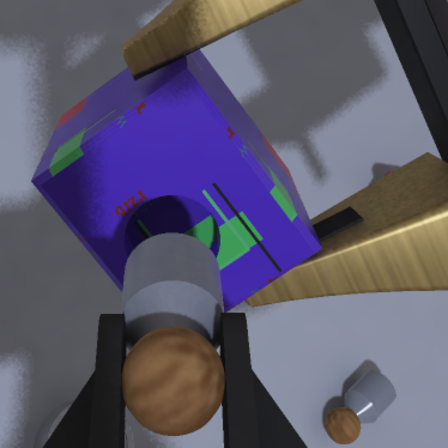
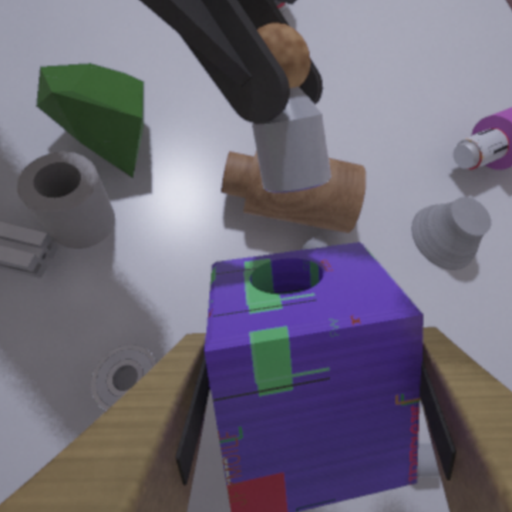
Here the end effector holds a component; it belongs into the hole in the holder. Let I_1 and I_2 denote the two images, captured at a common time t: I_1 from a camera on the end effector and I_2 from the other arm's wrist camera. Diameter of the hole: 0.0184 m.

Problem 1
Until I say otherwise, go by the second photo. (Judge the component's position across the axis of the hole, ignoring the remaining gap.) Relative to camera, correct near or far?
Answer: Far
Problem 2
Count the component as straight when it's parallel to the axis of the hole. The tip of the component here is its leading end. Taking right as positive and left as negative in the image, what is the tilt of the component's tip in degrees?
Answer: 5°
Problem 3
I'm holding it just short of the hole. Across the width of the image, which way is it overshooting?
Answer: To the right.
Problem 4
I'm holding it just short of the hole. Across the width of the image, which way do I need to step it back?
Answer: To the left.
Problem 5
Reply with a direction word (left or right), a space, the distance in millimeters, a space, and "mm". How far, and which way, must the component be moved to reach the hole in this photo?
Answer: left 4.1 mm
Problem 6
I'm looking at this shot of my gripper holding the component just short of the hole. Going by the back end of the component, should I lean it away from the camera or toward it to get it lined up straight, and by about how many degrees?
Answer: Toward the camera, 3°
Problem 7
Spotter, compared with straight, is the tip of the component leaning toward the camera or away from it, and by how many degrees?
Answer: Toward the camera, 3°
